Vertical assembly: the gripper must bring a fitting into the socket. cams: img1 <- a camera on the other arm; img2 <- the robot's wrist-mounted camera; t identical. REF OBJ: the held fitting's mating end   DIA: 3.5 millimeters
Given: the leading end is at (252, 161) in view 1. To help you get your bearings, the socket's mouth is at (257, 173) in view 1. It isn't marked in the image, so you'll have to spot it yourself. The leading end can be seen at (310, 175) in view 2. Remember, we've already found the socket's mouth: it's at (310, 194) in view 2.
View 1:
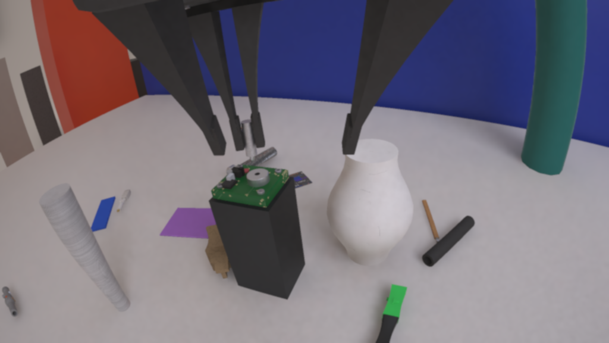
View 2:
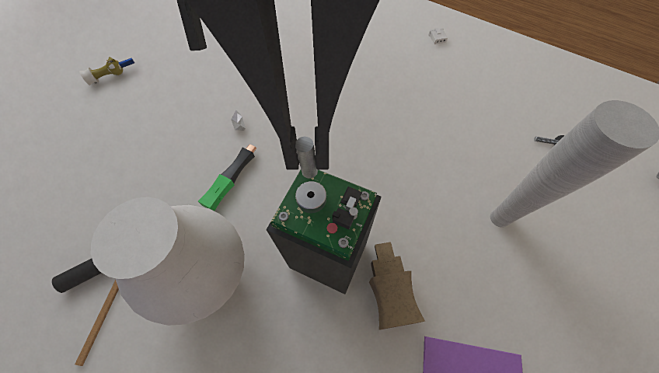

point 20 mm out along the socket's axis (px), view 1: (252, 149)
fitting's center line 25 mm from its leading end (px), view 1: (247, 126)
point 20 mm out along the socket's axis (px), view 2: (307, 176)
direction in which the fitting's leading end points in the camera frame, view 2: [0.04, 0.42, 0.91]
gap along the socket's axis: 12.9 mm
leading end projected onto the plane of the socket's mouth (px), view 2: (312, 187)
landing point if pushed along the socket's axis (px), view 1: (255, 177)

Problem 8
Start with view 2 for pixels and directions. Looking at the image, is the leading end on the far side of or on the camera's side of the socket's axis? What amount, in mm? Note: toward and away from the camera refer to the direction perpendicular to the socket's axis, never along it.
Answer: far side, 4.1 mm

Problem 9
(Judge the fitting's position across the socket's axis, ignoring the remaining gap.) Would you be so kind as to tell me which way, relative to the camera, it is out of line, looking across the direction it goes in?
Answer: Away from the camera

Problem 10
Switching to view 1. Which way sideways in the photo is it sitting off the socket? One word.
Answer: left

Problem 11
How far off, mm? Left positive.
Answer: 1.4 mm
